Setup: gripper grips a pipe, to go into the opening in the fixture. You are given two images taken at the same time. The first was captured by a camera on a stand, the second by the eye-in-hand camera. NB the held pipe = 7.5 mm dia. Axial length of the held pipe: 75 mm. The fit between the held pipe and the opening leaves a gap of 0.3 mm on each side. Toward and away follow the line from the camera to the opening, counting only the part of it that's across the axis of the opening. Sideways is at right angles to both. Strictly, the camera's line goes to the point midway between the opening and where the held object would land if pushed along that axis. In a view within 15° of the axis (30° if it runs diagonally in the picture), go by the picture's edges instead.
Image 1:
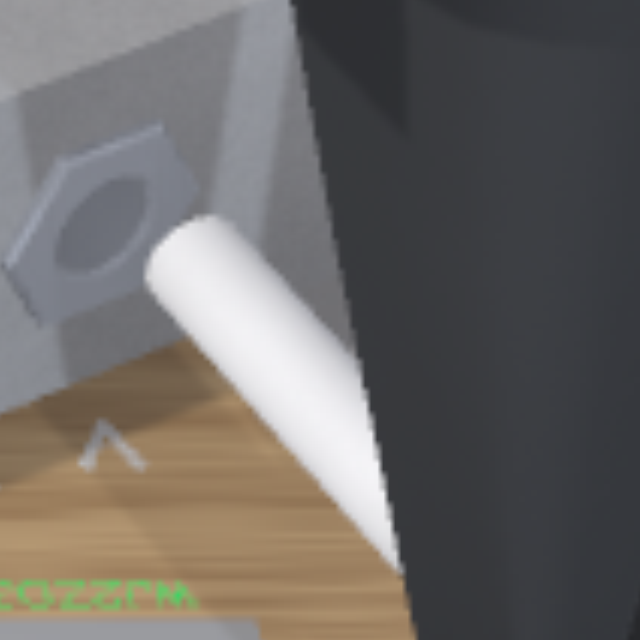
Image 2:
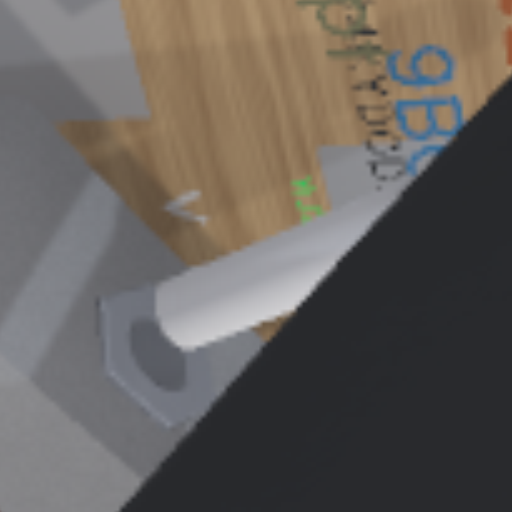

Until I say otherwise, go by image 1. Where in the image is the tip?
(192, 259)

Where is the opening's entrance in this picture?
(105, 229)

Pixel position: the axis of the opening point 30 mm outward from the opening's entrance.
(384, 469)

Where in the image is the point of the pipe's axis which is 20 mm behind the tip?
(345, 430)

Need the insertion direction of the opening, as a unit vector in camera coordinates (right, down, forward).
[-0.52, -0.50, 0.69]

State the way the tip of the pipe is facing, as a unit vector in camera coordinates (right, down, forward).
[-0.39, -0.53, 0.75]

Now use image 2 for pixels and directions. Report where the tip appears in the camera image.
(178, 315)

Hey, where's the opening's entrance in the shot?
(161, 352)

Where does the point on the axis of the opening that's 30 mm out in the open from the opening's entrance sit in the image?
(366, 230)

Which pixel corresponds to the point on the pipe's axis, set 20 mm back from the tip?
(334, 252)

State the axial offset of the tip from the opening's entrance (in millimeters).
6 mm

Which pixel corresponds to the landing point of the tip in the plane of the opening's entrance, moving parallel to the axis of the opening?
(141, 337)

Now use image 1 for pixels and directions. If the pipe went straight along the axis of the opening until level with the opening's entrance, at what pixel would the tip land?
(137, 212)

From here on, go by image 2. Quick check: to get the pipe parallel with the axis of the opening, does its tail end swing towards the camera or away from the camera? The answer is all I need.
Towards

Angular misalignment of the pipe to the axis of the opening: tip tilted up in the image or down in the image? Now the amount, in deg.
Up, 8°
